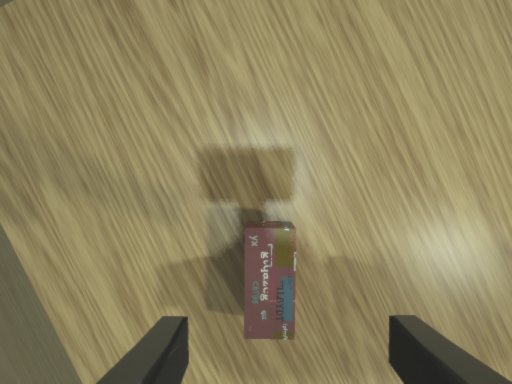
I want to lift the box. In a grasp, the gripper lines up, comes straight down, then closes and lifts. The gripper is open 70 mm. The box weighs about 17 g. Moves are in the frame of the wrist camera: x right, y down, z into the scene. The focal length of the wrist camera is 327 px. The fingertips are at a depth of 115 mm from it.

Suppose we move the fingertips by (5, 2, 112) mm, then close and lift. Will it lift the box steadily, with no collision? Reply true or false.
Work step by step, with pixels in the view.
Open fingertips: (229, 269) and (330, 268)
Their height above the table: 4 mm
Way in: clear.
The fingers overlap it by 28 mm from their tips.
Width at the pads: 30 mm
Once gripped, the pads press on it head-on.
Weight: about 17 g
Center of mass: (269, 276), 2 mm horizontally from the middle of where it's gripped
The pads can hold that.
Answer: true
